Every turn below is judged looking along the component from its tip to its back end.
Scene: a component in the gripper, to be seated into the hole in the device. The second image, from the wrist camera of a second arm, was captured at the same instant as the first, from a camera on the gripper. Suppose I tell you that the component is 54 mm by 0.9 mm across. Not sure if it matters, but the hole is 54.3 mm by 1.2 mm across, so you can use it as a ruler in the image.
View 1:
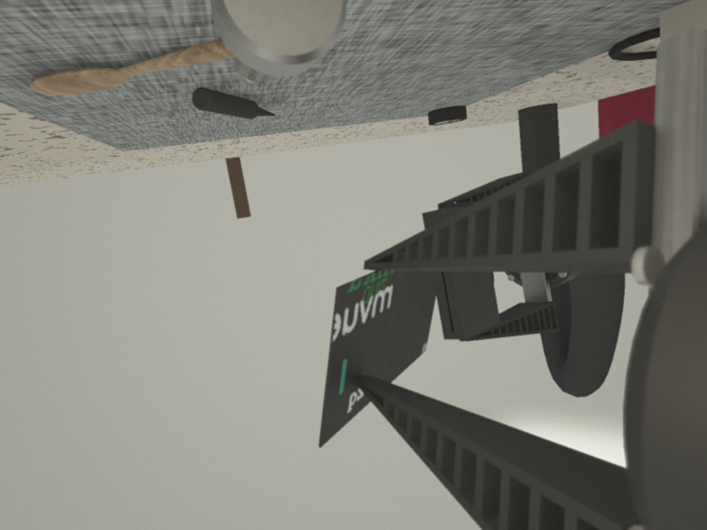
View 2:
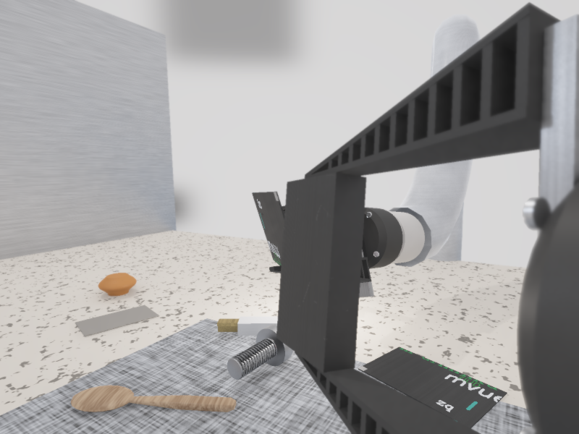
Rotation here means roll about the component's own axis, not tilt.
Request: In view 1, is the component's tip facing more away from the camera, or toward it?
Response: Away

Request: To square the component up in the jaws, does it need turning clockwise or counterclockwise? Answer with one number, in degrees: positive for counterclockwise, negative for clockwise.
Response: -13.0
